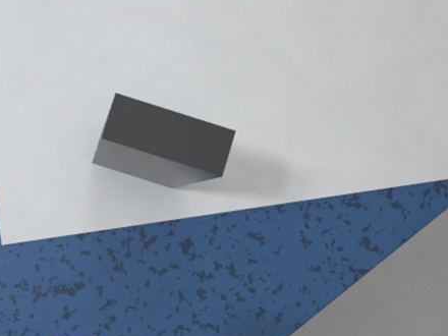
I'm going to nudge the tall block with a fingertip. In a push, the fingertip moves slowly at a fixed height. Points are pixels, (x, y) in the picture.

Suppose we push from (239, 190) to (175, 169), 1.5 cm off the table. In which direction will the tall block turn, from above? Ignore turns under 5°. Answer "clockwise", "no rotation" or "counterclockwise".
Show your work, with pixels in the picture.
In the picture, it goes mostly left.
The center of mass is at (149, 150). Projected to the push's height, it's at (139, 157).
The push's line passes through the center of mass.
Pushing left, through the center of mass, slides it with almost no turn.
Answer: no rotation
